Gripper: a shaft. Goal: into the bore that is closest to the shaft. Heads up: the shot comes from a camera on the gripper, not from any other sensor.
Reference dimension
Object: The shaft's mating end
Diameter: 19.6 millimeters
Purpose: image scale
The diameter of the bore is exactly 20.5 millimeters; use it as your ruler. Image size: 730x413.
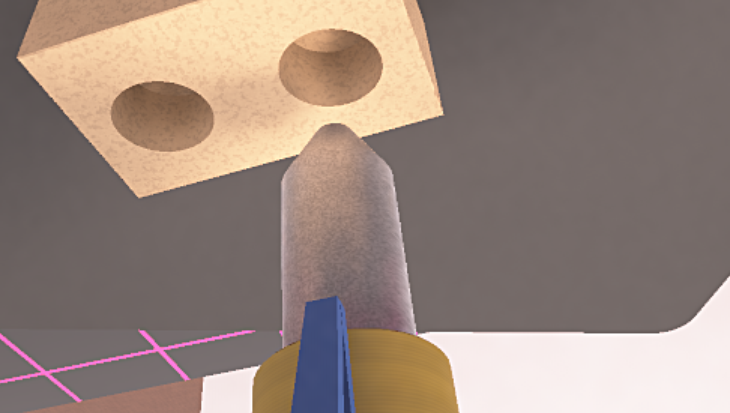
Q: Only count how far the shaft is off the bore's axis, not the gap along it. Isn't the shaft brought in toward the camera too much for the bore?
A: No
